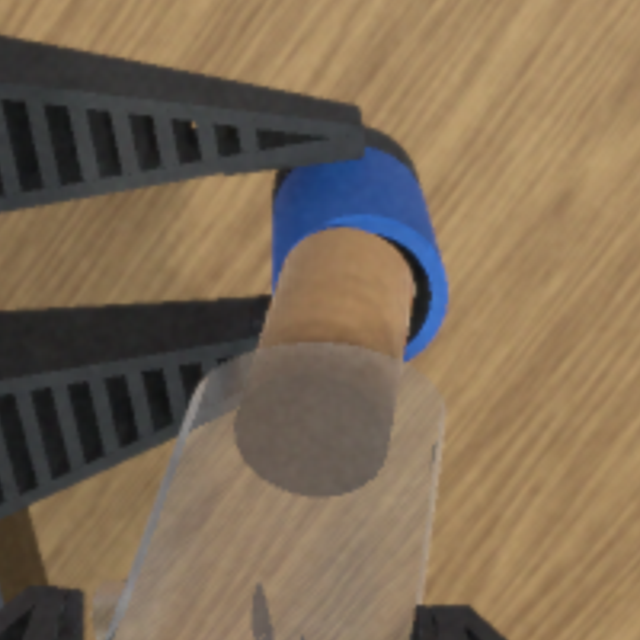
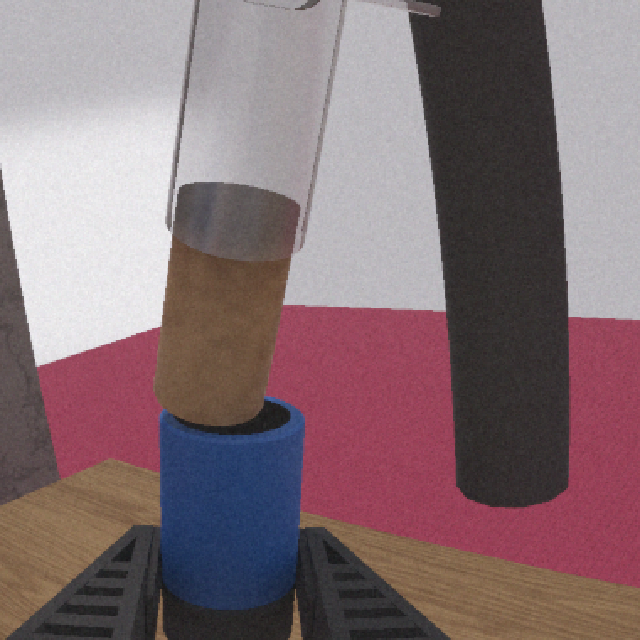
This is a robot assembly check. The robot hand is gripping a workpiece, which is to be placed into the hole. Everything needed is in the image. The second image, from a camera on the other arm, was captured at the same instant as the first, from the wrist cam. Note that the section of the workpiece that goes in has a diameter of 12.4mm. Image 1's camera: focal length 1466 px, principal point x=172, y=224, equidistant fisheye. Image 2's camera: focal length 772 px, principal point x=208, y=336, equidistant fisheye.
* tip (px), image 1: x=347, y=283
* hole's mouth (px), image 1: x=360, y=298
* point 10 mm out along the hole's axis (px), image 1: x=367, y=345
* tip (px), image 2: x=208, y=397
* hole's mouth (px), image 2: x=232, y=413
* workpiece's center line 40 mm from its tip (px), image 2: x=265, y=29
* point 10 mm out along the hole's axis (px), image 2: x=233, y=327
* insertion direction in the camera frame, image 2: [-0.01, 0.97, 0.24]
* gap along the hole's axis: 2.2 mm
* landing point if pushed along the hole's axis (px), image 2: x=208, y=416
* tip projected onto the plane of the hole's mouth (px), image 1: x=346, y=273
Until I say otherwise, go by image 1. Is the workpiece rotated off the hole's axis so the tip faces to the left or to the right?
right
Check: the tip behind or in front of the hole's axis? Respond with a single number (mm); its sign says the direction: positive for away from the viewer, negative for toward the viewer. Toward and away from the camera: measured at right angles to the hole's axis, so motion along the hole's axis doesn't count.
-2.7
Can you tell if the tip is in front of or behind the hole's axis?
in front
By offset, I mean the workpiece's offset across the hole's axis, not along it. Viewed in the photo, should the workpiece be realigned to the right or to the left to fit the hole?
Right
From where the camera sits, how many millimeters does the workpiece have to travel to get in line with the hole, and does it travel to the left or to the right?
1.1 mm, to the right
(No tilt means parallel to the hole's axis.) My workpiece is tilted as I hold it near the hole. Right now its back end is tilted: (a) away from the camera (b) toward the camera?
a
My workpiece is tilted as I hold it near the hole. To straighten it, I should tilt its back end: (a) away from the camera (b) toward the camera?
b
